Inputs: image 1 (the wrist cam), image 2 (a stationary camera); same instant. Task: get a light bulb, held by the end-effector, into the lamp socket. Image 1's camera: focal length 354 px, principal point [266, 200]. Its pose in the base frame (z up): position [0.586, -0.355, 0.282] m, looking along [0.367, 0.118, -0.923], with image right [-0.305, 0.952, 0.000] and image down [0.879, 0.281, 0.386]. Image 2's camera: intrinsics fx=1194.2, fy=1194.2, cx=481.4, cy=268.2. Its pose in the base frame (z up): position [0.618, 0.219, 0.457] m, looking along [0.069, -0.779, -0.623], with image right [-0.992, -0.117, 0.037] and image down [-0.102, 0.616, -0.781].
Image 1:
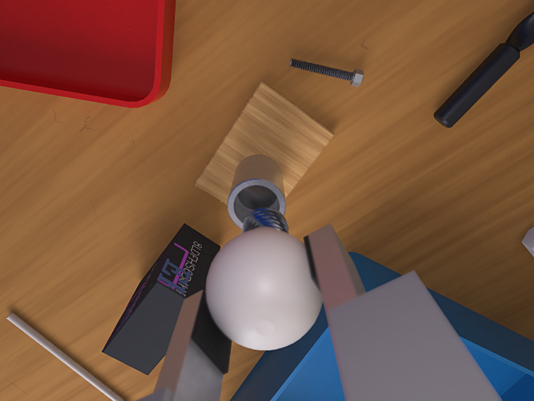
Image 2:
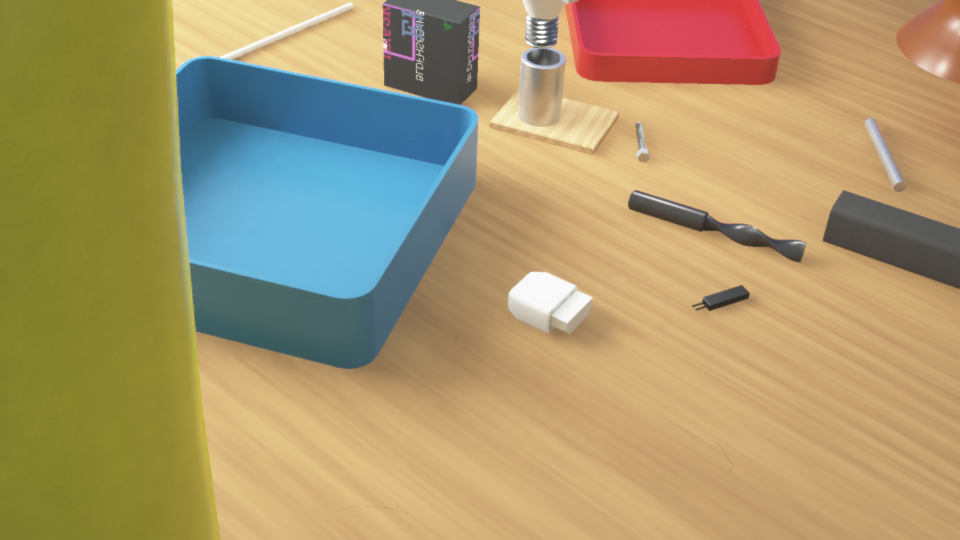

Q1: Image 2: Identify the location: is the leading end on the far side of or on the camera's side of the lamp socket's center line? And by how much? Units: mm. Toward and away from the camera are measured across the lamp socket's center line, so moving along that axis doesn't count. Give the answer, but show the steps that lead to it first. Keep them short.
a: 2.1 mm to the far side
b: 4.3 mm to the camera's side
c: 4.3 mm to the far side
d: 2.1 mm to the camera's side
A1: Image 2: leading end at [540, 41], lamp socket at [543, 57]
Image 1: leading end at [265, 226], lamp socket at [256, 206]
Let g be the gap along the axis, d the offset away from image 2's camera, and s the offset to the right in image 2
s ≈ -2.1 mm
In image 2 it looks 7.9 mm out along the axis: 0.88 g + 0.48 d = 7.9
In image 1 it looks 3.8 mm across the axis (right is positive): -0.98 d + 0.19 s = 3.8
Solving: g = 11.3 mm, d = -4.3 mm
So: b
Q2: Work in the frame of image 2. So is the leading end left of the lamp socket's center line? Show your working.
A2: Leading end at [540, 41], lamp socket at [543, 57]
Gap along the axis ≈ 11.2 mm
Pushed straight in, it lands at [539, 60]
Its miss has a component of 4.0 px left
Scale that way ≈ 1.91 px/mm
Offset = 4.0 / 1.91 = 2.1 mm
So: Yes
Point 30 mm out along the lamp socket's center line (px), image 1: [254, 244]
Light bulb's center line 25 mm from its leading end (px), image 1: [265, 263]
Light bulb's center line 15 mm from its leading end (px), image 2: [543, 15]
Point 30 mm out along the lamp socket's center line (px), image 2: [547, 4]
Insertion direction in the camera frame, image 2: [-0.04, 0.78, 0.62]
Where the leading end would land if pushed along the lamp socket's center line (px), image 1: [265, 214]
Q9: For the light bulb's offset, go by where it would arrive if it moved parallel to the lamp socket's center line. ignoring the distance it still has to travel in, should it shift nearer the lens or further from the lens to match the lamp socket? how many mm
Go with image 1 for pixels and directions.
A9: nearer the lens, 3.0 mm
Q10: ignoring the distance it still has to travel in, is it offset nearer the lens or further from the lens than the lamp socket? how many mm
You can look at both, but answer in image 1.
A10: further from the lens, 3.0 mm
